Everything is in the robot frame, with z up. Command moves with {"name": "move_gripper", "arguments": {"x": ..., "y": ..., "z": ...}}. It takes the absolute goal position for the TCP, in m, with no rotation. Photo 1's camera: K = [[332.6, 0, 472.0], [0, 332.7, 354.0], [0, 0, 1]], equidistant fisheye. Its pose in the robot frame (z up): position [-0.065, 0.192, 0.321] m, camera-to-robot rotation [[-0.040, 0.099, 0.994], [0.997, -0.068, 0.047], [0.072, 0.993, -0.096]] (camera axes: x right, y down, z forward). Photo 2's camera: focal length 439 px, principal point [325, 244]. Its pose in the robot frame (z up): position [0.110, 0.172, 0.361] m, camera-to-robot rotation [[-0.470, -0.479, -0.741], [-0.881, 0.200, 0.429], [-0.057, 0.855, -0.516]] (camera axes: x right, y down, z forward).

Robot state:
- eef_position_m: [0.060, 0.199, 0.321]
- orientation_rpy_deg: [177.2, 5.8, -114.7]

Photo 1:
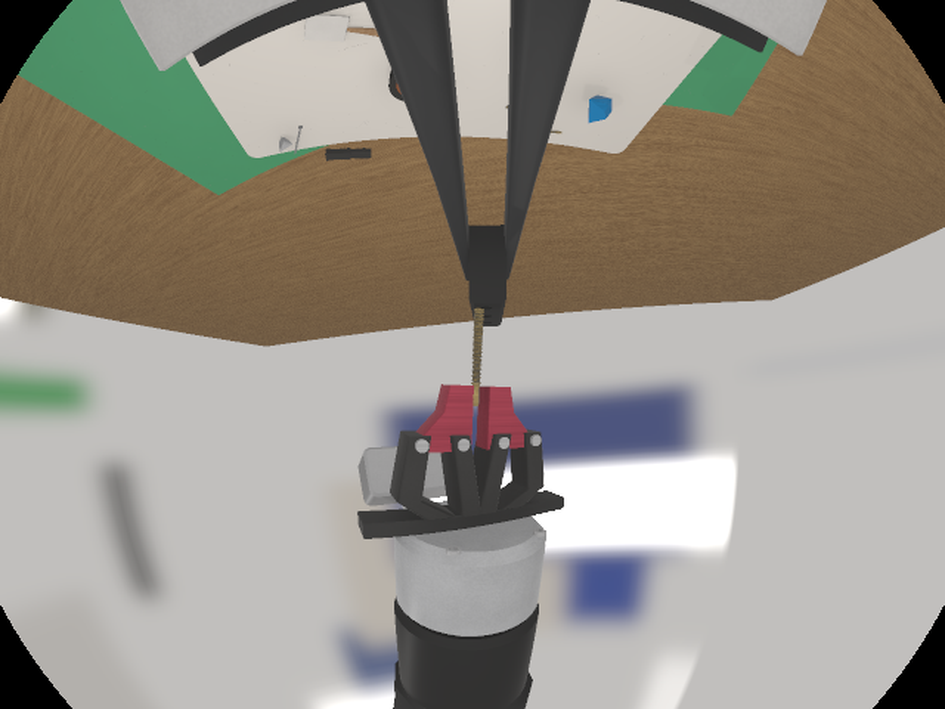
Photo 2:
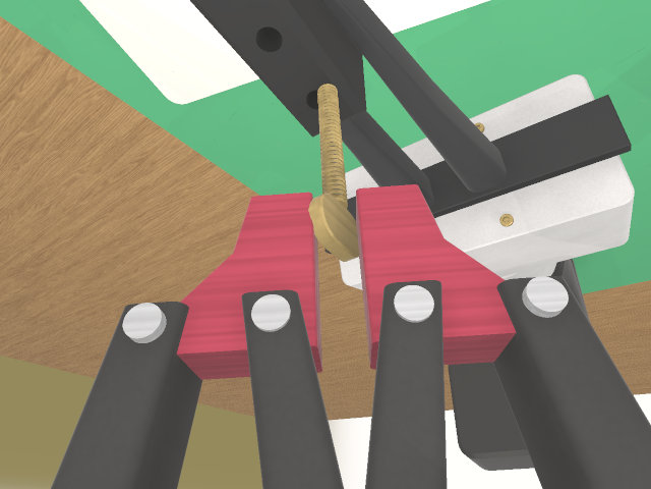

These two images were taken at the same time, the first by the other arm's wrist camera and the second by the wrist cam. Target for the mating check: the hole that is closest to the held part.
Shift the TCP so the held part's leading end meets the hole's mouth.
{"name": "move_gripper", "arguments": {"x": 0.059, "y": 0.202, "z": 0.321}}
